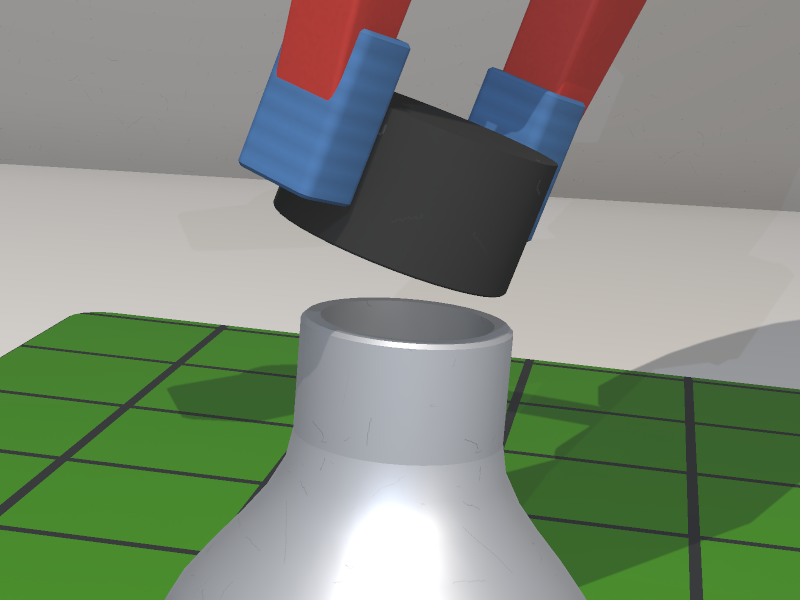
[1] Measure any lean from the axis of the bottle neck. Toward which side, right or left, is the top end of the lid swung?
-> right

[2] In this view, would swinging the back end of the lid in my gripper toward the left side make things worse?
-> No

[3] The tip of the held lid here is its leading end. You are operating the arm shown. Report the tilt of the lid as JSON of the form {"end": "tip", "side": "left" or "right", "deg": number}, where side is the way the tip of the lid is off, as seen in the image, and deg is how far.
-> {"end": "tip", "side": "left", "deg": 17}

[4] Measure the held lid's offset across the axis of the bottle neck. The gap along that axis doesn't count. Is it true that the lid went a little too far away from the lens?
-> No

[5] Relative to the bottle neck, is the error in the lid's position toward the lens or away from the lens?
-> Toward the lens

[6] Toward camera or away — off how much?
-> 4.7 mm toward the camera.

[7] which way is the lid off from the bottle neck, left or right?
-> left

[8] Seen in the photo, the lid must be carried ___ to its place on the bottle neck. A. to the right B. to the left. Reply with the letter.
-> A
